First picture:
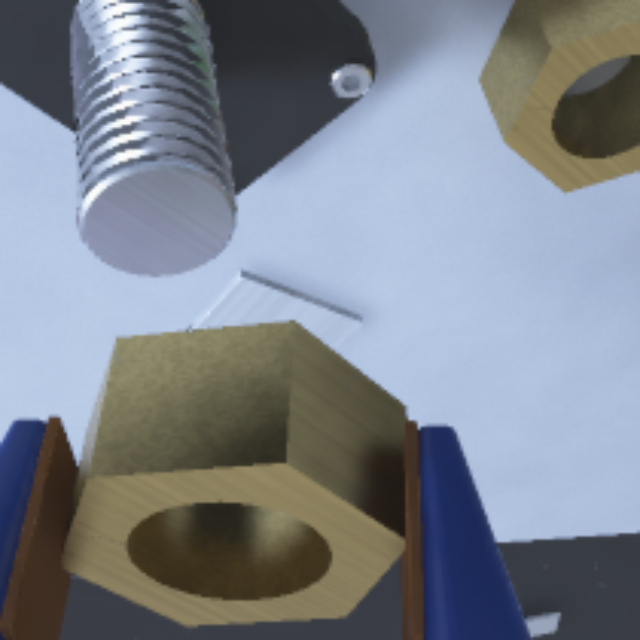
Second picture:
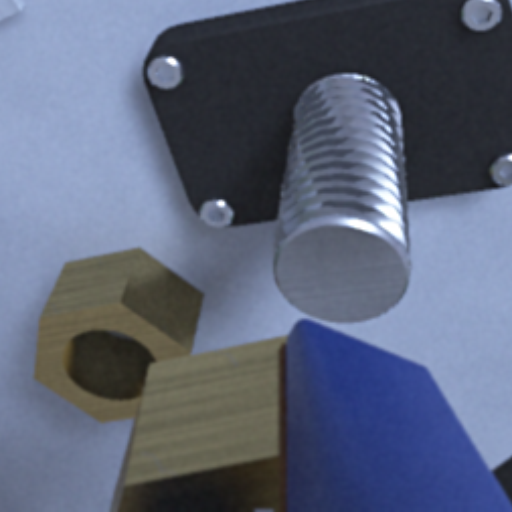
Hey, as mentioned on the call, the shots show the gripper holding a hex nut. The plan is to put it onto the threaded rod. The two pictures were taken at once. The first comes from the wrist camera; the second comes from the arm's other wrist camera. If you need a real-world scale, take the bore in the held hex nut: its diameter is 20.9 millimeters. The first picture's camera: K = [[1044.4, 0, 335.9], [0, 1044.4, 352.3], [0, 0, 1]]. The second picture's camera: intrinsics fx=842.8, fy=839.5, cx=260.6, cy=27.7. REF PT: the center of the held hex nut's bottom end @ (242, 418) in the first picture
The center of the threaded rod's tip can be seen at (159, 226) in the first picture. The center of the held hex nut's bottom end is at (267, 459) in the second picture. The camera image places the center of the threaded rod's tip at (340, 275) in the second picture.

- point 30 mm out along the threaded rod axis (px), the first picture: (178, 426)
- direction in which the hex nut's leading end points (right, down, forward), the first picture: [0.02, -0.78, 0.63]
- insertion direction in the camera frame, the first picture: [-0.17, -0.78, 0.60]
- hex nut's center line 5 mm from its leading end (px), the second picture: (267, 494)
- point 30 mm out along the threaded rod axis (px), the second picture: (333, 469)
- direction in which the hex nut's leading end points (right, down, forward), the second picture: [0.01, -0.29, 0.96]
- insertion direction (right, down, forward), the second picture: [0.11, -0.44, 0.89]
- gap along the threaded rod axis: 26.6 mm
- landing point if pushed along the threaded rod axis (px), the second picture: (287, 293)
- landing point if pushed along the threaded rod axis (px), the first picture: (218, 248)
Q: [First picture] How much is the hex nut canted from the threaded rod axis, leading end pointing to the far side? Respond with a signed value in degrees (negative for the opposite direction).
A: 1
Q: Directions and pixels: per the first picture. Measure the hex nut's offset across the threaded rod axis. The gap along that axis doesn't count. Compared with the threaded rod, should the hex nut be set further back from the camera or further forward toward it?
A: Further forward
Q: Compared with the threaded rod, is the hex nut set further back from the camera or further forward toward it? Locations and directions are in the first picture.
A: Further back
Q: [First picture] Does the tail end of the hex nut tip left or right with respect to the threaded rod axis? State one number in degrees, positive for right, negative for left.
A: -11
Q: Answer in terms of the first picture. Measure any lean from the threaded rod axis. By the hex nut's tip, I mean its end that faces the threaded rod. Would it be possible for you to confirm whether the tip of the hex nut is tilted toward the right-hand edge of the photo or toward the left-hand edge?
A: It is tilted toward the right-hand edge.
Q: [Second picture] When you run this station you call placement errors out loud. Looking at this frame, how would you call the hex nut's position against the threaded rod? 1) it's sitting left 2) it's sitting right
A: 1
